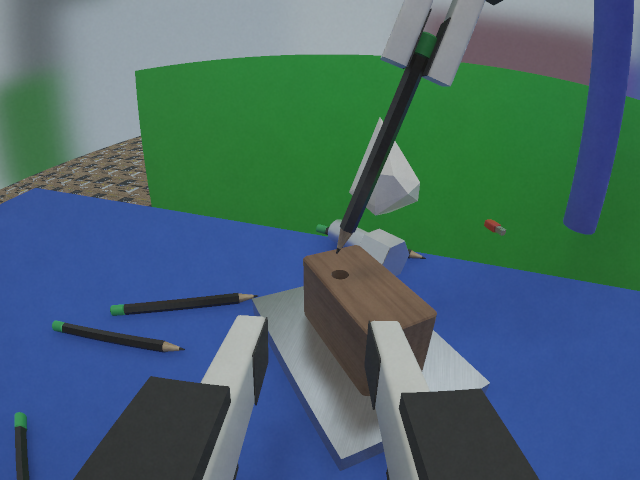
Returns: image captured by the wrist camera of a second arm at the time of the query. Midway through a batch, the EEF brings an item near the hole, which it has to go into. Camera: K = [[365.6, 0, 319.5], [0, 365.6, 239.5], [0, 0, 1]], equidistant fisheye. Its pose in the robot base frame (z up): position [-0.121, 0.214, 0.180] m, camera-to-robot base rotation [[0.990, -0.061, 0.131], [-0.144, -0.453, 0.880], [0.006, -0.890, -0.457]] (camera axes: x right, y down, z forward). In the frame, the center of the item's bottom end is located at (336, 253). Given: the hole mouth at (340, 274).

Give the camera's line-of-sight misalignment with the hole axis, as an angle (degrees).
57

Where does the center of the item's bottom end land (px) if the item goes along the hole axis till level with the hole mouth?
(335, 282)

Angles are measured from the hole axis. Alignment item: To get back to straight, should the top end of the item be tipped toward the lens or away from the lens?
The top end should be tipped 2° toward the lens.

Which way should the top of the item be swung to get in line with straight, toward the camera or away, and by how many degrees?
Toward the camera, 2°

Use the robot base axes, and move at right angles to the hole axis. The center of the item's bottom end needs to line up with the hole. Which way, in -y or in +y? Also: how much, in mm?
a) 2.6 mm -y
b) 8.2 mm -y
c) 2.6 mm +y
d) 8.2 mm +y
d

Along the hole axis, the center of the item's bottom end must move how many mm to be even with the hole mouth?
19.6 mm

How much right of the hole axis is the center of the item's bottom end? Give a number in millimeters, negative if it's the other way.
-2.4

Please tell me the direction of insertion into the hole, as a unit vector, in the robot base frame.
[0.00, 0.00, -1.00]

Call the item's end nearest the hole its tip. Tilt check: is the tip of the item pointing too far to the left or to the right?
left

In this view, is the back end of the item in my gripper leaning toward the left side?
No

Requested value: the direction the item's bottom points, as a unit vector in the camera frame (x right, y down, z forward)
[-0.34, 0.84, 0.42]

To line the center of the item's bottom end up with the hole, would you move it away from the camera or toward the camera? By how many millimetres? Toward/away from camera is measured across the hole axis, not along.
8.9 mm away

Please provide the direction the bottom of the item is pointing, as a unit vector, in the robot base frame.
[-0.34, 0.03, -0.94]

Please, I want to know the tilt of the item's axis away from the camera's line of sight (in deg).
64

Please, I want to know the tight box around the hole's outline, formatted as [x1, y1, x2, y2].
[331, 269, 348, 279]

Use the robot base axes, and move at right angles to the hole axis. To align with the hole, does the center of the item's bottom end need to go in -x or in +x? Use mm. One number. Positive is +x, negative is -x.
+4.2

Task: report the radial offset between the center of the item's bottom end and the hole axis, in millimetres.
9.2
